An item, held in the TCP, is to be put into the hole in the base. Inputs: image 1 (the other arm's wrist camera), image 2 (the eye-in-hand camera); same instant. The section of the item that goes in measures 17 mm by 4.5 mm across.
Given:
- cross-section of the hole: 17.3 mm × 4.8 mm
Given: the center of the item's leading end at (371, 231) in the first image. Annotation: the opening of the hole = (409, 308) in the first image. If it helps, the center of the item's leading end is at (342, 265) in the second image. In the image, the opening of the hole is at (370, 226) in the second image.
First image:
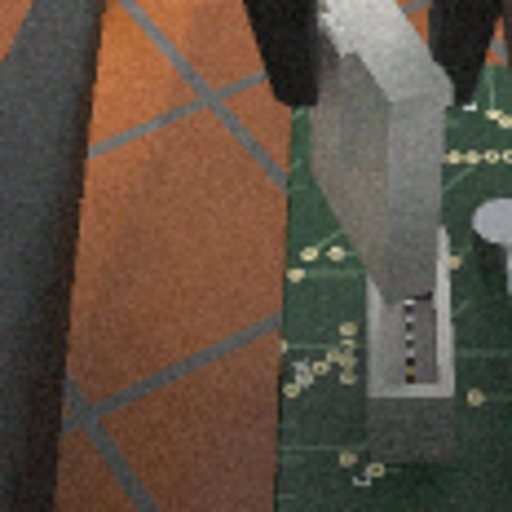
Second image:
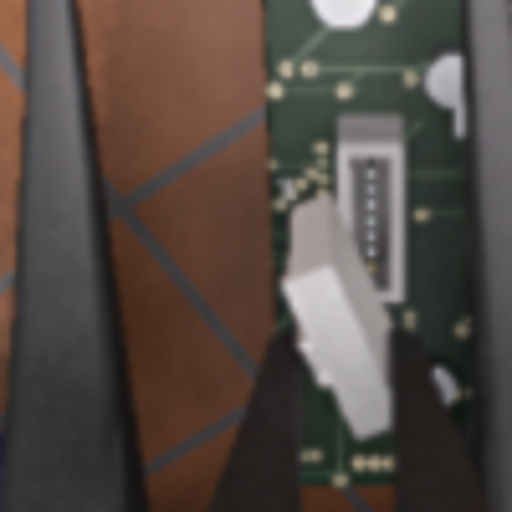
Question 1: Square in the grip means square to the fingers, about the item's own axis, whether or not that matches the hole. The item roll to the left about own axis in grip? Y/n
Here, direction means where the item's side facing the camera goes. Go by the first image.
No
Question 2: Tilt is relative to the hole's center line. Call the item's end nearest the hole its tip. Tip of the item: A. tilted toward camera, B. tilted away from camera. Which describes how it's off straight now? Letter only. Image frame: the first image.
A
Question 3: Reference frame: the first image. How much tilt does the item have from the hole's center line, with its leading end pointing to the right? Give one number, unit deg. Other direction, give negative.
-2
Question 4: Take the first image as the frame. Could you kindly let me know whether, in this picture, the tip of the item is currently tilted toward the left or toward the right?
The tip is tilted toward the left.
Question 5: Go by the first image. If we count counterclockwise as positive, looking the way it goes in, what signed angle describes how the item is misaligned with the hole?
22°
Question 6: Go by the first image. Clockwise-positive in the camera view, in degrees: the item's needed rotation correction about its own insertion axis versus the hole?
22°
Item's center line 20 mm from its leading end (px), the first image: (372, 53)
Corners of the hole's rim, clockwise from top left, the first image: (381, 238), (432, 237), (438, 384), (383, 385)
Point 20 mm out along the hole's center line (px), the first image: (406, 154)
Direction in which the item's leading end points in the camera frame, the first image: [0.01, 0.82, 0.57]
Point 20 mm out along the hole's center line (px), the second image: (370, 299)
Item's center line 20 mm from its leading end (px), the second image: (344, 340)
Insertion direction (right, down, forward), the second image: [0.00, -0.45, 0.89]
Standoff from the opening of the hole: 10.8 mm
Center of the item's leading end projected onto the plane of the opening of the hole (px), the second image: (344, 227)
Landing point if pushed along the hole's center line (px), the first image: (374, 310)
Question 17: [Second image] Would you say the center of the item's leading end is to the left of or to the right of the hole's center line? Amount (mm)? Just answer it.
Left, 3.1 mm
